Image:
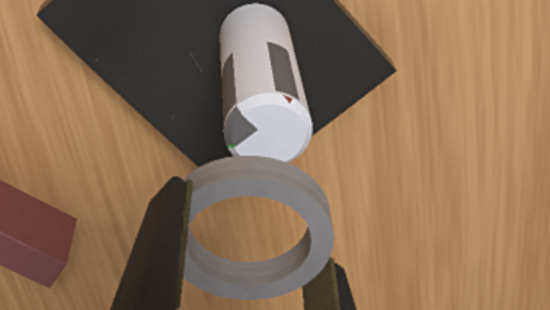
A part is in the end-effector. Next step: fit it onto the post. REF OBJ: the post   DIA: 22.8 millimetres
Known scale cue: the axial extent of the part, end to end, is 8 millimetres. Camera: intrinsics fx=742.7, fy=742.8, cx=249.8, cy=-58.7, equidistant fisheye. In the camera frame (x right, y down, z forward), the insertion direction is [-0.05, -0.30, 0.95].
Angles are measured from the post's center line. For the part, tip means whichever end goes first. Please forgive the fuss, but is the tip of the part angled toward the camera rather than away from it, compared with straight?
Yes

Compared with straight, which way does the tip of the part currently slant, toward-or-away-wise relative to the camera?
Toward the camera

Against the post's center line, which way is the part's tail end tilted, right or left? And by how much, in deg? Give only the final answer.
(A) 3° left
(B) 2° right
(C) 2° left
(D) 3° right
A

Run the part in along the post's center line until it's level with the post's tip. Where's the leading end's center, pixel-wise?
x=242, y=143

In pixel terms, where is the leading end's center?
x=248, y=219

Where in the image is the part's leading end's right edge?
x=330, y=212

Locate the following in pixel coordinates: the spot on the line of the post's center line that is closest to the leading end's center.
x=279, y=211

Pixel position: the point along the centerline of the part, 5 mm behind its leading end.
x=248, y=234

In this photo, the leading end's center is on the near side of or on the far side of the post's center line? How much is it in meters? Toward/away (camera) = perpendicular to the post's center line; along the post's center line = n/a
Far side, 0.001 m

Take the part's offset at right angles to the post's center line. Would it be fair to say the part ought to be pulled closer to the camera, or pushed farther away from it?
pulled

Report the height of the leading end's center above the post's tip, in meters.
0.031 m

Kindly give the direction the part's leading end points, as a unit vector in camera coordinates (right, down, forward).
[0.00, -0.34, 0.94]

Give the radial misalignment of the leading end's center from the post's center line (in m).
0.007 m
